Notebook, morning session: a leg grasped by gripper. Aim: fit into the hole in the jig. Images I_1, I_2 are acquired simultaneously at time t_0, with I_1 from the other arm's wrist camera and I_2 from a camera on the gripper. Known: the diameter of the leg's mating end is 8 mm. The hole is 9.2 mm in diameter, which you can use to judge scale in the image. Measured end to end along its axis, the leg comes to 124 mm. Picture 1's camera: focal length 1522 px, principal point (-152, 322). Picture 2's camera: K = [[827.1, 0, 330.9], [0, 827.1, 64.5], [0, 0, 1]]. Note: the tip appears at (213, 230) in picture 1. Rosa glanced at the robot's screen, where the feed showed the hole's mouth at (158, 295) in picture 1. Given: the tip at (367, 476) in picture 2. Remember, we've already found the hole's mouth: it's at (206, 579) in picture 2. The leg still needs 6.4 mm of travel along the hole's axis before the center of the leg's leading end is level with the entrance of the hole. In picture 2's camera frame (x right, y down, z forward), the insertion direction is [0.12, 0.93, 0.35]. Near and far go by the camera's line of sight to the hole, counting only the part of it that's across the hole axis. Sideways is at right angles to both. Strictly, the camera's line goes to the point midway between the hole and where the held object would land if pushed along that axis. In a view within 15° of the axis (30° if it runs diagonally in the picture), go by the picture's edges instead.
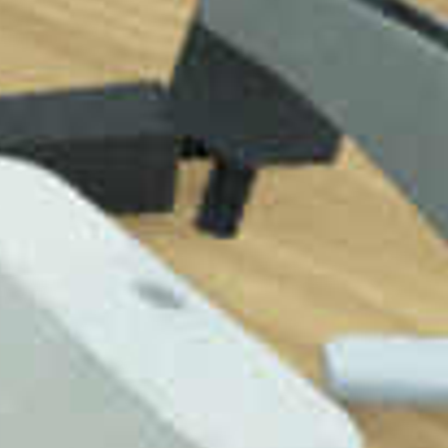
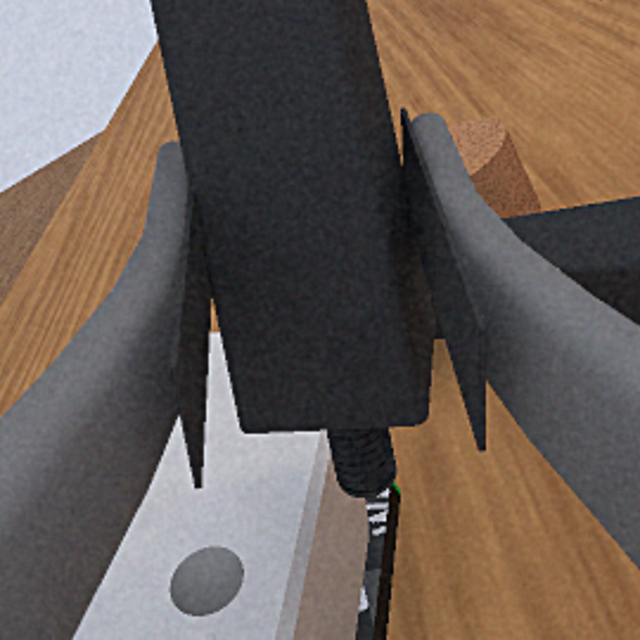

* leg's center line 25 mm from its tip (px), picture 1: (262, 89)
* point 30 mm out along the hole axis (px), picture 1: (241, 124)
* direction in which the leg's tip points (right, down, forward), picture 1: [-0.21, 0.88, 0.42]
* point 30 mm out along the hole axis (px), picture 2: (159, 389)
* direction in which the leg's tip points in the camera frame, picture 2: [0.19, 0.95, 0.25]
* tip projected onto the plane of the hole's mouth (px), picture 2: (372, 512)
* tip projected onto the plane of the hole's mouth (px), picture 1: (197, 263)
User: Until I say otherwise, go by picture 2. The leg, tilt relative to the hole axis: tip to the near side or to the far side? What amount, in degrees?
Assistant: near side, 7°
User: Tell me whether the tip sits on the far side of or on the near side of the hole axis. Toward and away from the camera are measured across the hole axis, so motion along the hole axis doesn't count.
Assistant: far side
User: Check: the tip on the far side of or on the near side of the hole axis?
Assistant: far side
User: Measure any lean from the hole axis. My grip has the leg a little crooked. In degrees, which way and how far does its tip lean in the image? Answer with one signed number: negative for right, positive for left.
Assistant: -2°
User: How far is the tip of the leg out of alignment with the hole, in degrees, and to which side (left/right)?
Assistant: 2 degrees, right
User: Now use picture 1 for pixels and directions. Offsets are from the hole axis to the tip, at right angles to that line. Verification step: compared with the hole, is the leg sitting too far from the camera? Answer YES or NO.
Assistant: YES
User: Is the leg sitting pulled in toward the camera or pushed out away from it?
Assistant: Pushed out away from the camera, 22.1 mm.
